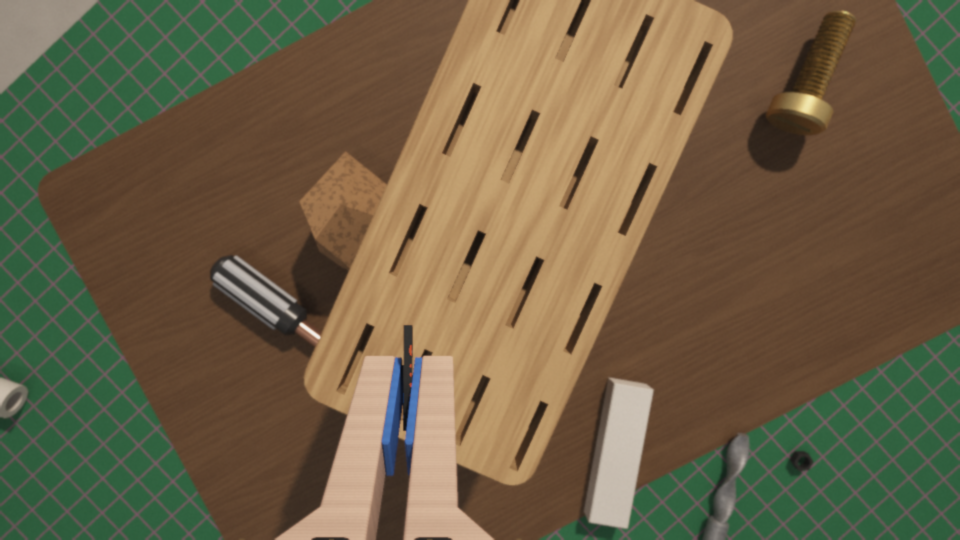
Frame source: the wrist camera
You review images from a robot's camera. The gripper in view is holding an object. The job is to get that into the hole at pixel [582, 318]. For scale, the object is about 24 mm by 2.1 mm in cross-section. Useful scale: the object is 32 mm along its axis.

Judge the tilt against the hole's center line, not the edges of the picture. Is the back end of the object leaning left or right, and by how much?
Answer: Right, 6°
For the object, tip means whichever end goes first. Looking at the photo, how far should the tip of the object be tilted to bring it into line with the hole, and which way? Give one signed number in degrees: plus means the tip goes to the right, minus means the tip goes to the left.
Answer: 6°
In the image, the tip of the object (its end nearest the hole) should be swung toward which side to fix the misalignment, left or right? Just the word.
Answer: right
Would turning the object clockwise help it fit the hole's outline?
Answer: Yes.
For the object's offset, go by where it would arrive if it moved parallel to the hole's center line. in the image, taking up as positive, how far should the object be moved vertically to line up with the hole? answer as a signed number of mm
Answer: +11.4 mm
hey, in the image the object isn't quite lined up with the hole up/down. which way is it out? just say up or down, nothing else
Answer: down
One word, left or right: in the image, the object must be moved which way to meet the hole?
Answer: right
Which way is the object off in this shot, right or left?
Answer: It's off to the left.
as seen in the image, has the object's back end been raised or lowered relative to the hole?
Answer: it's been raised.
